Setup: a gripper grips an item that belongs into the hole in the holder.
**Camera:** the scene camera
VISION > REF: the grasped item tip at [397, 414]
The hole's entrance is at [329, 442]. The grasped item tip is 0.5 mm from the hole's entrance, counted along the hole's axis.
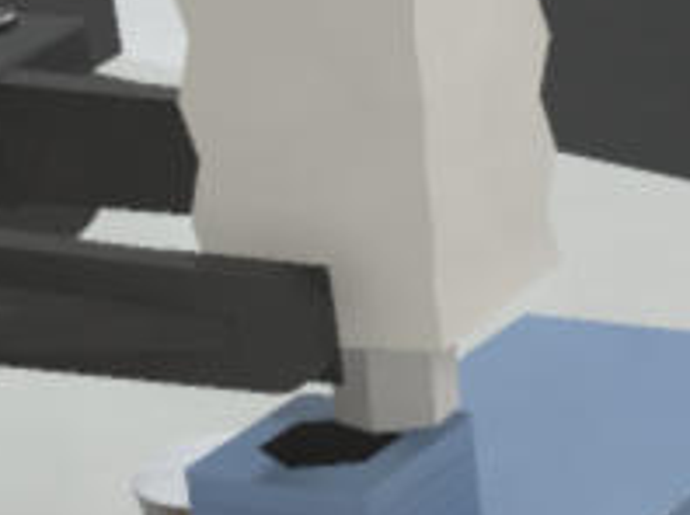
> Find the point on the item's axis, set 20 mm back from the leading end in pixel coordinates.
[380, 198]
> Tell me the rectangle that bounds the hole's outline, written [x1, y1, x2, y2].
[260, 416, 399, 468]
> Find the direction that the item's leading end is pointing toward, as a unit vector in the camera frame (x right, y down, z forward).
[0.06, 0.94, 0.34]
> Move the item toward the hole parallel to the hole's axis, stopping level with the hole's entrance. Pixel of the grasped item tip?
[398, 420]
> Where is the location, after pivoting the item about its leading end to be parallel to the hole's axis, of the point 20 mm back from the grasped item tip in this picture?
[374, 202]
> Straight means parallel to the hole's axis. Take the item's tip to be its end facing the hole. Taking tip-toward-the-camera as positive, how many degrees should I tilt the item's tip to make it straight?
-4 degrees
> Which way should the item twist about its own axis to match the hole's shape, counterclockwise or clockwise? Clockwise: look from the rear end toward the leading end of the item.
clockwise
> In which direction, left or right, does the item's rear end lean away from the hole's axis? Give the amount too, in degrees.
right, 1 degree
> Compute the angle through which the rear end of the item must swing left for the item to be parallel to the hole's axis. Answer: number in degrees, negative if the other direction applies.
+1
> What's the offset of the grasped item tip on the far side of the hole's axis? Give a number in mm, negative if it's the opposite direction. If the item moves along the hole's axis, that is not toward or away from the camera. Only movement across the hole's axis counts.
+3.6
